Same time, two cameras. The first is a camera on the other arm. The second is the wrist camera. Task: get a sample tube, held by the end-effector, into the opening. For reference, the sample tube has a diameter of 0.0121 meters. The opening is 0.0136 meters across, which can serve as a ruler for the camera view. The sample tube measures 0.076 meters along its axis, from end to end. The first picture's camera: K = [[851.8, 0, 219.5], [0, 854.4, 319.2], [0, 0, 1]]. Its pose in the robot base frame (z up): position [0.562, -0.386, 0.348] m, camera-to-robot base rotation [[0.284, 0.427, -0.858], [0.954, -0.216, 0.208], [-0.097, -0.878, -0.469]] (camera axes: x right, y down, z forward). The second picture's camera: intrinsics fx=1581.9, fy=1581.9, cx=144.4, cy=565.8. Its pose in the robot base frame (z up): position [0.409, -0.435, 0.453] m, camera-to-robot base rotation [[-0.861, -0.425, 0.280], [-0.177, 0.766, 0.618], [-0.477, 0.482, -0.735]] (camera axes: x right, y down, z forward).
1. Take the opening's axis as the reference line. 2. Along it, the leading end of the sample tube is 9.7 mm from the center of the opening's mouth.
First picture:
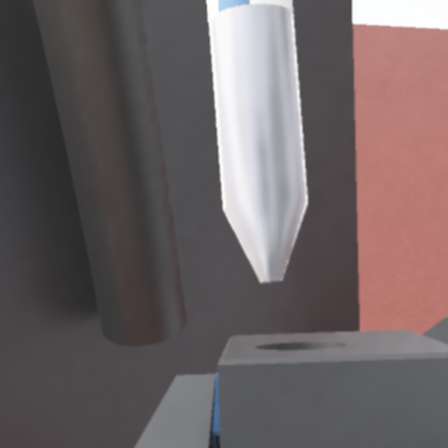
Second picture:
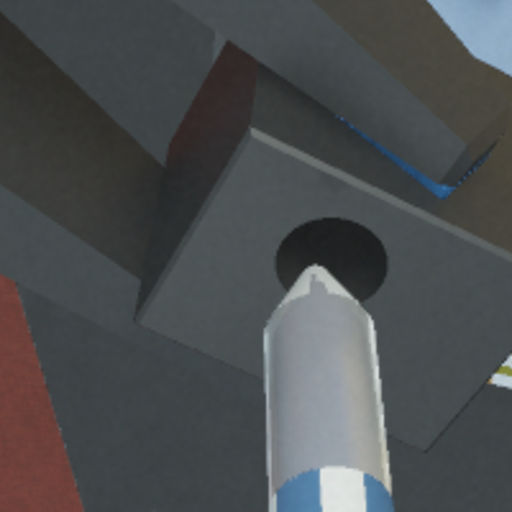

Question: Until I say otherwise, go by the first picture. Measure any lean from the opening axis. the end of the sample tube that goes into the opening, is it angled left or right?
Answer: right
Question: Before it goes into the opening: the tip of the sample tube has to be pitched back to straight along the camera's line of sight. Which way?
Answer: Away from the lens
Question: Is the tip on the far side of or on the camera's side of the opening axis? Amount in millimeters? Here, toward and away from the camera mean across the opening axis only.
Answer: 4.1 mm to the camera's side
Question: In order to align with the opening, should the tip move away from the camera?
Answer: yes
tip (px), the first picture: (271, 281)
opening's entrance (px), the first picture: (301, 345)
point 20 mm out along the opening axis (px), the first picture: (296, 210)
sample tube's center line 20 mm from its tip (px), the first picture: (260, 143)
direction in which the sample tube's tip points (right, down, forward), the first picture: [0.07, 1.00, -0.03]
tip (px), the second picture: (315, 276)
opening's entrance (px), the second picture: (331, 264)
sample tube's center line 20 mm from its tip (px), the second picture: (322, 391)
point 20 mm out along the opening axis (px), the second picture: (323, 372)
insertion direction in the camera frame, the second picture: [0.12, -0.73, 0.67]
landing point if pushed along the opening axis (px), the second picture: (319, 226)
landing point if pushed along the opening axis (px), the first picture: (273, 349)
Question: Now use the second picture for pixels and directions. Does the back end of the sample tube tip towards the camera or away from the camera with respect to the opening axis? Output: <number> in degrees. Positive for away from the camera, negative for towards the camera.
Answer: -0.1
